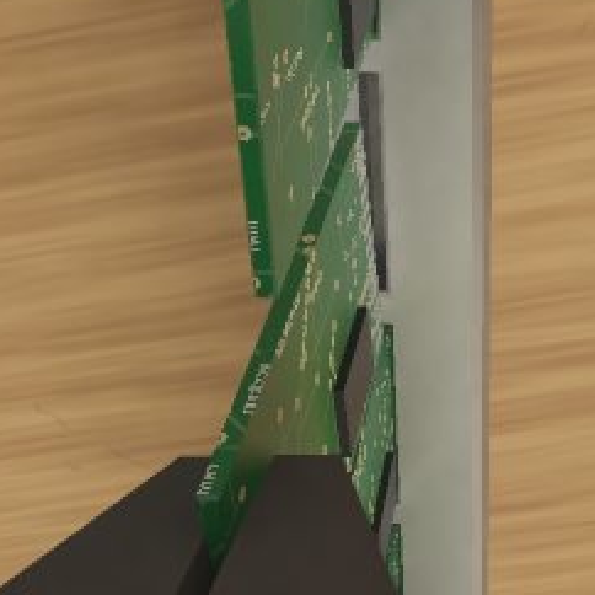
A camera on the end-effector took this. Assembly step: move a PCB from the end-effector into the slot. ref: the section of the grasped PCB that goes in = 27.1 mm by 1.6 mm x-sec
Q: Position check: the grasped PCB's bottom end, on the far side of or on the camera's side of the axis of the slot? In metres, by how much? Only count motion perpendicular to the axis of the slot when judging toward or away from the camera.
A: 0.0011 m to the far side

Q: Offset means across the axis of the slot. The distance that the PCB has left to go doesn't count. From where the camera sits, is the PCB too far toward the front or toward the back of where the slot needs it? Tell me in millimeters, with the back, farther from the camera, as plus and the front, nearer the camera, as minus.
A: +1.1 mm

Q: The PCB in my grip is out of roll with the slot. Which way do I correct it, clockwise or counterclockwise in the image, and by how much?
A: Clockwise, by 3°.

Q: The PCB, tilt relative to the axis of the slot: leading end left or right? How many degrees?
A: 1° right

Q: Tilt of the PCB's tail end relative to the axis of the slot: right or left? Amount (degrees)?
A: 1° left
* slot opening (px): (372, 190)
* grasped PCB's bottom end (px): (365, 235)
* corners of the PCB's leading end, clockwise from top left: (345, 120), (361, 120), (383, 340), (369, 340)
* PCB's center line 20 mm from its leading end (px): (327, 356)
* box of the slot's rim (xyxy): [356, 75, 387, 294]
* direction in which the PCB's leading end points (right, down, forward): [0.02, -0.49, 0.87]
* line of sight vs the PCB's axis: 35°
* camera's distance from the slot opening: 13.7 cm
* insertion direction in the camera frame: [0.00, -0.50, 0.87]

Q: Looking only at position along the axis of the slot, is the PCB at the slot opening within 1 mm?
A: no
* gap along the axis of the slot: 0.0071 m
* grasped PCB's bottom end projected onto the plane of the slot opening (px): (375, 199)
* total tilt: 1°
